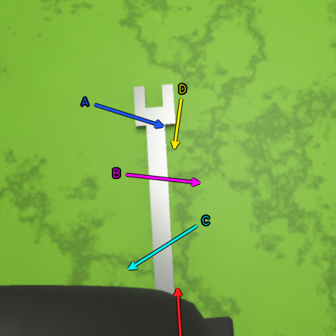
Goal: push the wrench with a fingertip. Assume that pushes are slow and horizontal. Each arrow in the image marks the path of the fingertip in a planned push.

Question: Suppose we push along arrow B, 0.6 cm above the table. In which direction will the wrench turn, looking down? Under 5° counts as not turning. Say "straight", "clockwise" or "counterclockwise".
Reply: clockwise
